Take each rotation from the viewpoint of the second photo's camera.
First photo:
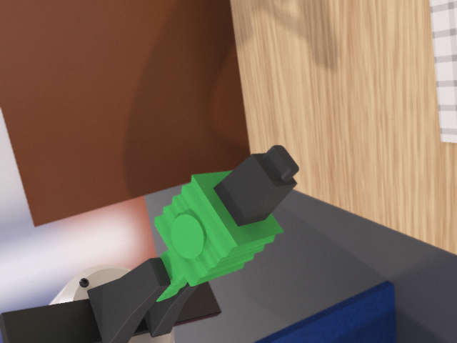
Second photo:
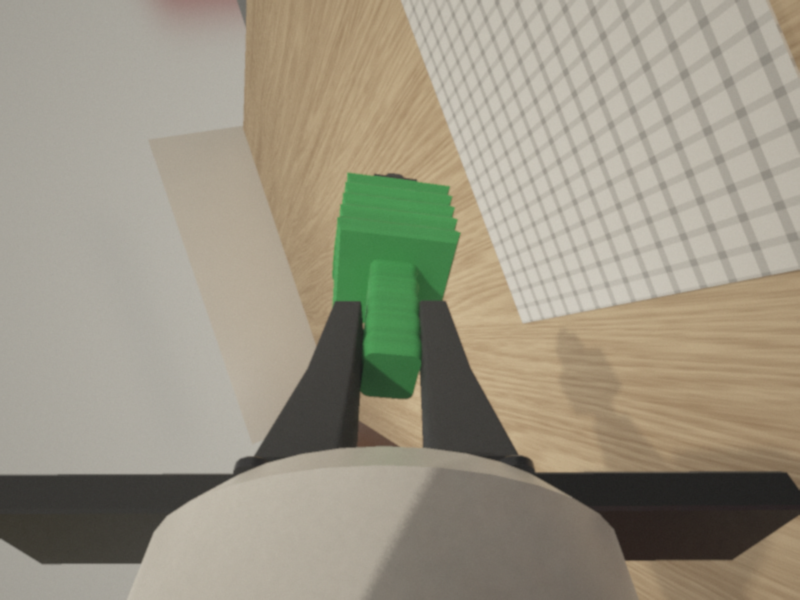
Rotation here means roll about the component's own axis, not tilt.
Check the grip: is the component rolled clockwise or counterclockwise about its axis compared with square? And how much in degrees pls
clockwise, 8°

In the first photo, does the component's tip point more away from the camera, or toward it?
toward
